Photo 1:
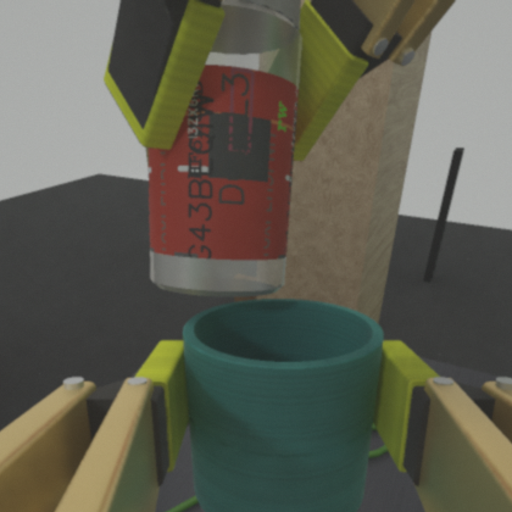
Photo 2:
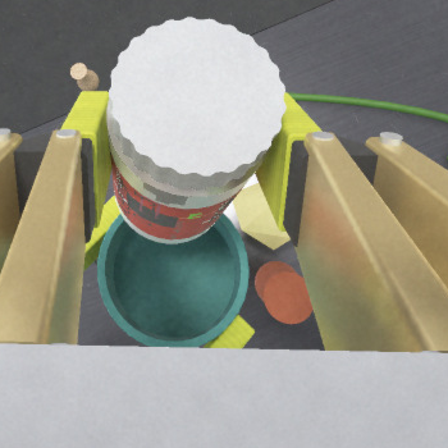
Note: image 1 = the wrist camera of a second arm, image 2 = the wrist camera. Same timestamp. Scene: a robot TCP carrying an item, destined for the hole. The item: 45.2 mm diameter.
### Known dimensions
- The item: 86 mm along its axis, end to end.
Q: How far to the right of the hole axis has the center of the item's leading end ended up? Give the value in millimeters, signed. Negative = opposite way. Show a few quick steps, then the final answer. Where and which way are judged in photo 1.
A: Leading end at [218, 286], hole at [282, 325]
Gap along the axis ≈ 6.8 mm
Pushed straight in, it lands at [218, 305]
Its miss has a component of 62.9 px left
Scale that way ≈ 3.05 px/mm
Offset = 62.9 / 3.05 = 20.6 mm
=> -20.6
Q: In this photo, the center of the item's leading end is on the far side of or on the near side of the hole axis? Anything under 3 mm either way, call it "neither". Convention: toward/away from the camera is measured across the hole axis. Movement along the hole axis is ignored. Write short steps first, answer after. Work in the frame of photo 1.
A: Leading end at [218, 286], hole at [282, 325]
Gap along the axis ≈ 6.8 mm
Pushed straight in, it lands at [218, 305]
Its miss has a component of 21.1 px to the far side
Scale that way ≈ 0.96 px/mm
Offset = 21.1 / 0.96 = 22.0 mm
=> far side
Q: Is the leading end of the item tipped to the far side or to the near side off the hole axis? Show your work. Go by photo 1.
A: If it were straight, the item would be seen about 75° from end-on
It's seen about 81° from end-on
Its tail end leans 81 - 75 = 6° to the far side, so its leading end points to the near side
=> near side
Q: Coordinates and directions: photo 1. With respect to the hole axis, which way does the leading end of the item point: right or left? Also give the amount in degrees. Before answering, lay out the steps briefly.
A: Leading end at [218, 286]
50 mm back along its center line: [222, 123]
If it were straight, that would be at [212, 120]
The difference has a component of 9.1 px right
At about 3.31 px/mm, that's 9.1 / 3.31 = 2.7 mm
Its tail end leans asin(2.7 / 50) = 3° that way, so its leading end points left
=> left, 3°
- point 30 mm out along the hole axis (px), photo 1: [284, 224]
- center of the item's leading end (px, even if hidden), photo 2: [169, 188]
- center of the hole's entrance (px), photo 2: [172, 266]
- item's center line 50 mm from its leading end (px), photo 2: [182, 144]
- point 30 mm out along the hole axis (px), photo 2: [169, 259]
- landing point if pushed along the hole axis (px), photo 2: [170, 192]
